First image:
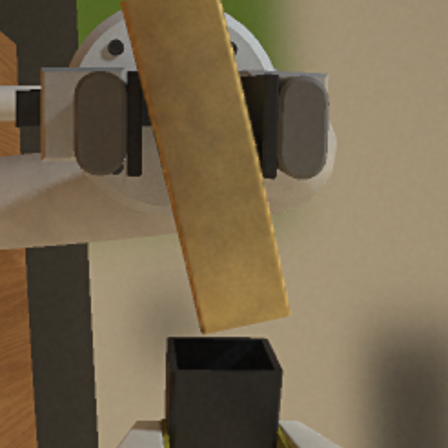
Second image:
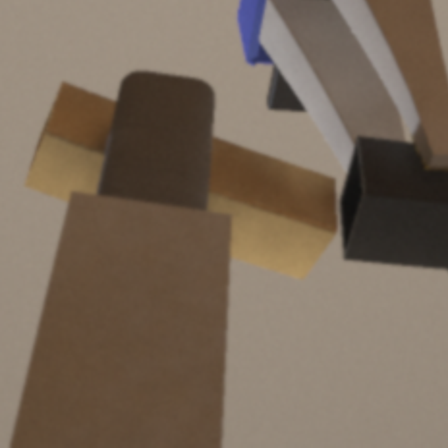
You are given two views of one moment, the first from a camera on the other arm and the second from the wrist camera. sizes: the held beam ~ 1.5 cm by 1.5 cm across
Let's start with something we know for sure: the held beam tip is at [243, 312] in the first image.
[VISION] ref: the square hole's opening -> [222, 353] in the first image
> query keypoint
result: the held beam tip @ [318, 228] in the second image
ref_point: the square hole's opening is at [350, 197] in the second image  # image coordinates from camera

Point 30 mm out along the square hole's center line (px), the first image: [228, 172]

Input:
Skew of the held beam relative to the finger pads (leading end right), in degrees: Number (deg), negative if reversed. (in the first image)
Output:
14.3
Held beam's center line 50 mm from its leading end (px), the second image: [65, 141]
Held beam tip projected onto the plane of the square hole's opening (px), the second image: [348, 232]

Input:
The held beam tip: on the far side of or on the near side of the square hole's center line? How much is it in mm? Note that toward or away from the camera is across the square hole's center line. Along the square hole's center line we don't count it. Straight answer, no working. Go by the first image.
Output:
Far side, 6.0 mm
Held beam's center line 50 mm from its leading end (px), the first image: [175, 20]
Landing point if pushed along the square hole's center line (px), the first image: [241, 343]
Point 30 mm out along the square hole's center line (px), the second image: [194, 177]

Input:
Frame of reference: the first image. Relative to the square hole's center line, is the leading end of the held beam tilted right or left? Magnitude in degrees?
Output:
Right, 14.3 degrees

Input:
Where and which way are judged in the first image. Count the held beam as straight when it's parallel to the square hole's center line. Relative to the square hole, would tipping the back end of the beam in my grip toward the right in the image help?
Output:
Yes

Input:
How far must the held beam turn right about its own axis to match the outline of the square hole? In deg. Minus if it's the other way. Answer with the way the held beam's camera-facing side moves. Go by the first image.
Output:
3.8
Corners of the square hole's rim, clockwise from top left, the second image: [356, 141], [363, 192], [344, 254], [340, 201]

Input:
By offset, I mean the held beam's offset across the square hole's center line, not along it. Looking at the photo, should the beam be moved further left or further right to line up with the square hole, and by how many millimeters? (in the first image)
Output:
Further left, 3.3 mm

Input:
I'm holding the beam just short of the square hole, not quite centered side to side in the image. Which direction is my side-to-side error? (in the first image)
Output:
Rightward.

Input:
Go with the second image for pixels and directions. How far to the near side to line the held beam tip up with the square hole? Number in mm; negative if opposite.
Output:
-1.7

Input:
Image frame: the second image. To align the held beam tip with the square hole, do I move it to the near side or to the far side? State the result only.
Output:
Far side
